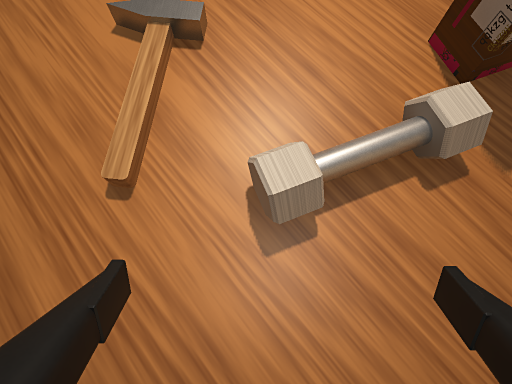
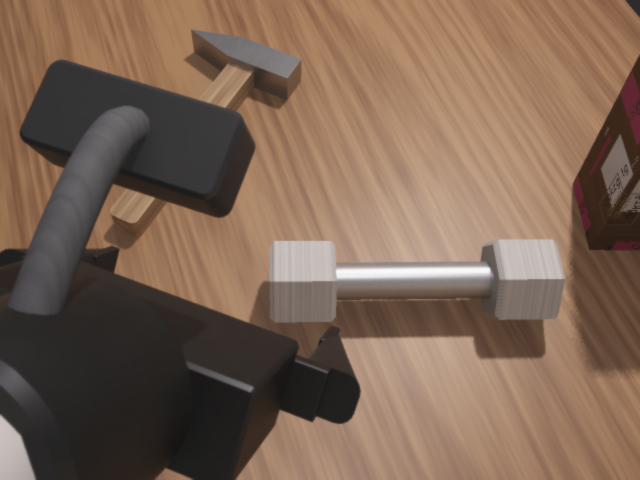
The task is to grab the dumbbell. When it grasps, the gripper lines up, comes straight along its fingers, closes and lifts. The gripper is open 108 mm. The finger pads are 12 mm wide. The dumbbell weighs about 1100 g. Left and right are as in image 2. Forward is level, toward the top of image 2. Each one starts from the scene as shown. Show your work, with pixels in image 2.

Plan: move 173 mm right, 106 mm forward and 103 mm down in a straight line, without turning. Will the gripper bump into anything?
Path of the gripper's tip: (218, 300) to (501, 240)
Height above the table: 130 mm to 26 mm
After 175 mm, a finger hits the dumbbell at (538, 279).
Answer: Yes.

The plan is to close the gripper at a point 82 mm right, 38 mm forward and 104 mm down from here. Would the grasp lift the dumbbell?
Open fingertips: (288, 299) and (454, 359)
Their height above the table: 26 mm
Way in: a finger hits the dumbbell at (277, 293).
Answer: No
